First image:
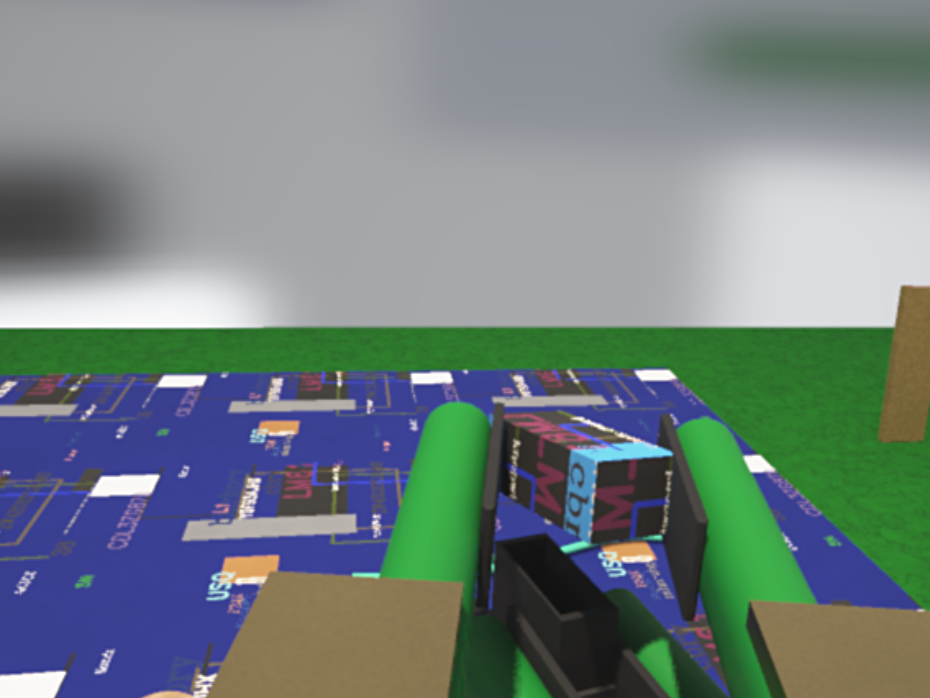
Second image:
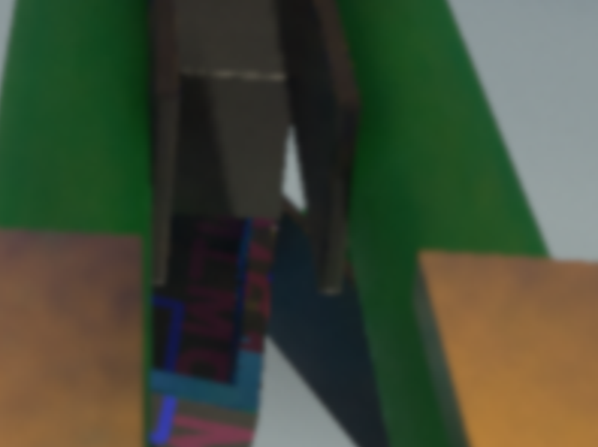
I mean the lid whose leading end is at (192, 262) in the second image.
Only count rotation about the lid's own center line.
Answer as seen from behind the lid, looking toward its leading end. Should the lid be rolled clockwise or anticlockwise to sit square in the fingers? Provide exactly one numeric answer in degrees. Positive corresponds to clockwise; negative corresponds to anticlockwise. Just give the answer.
31
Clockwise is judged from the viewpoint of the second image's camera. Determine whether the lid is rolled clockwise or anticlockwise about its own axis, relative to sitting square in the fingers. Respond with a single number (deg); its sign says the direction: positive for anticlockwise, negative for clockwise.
-31
